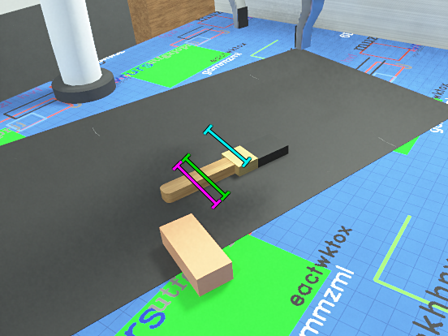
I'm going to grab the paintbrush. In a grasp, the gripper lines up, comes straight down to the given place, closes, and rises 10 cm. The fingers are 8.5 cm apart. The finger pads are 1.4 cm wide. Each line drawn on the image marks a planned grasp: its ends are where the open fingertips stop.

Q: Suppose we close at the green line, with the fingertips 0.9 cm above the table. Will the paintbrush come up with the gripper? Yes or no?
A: Yes
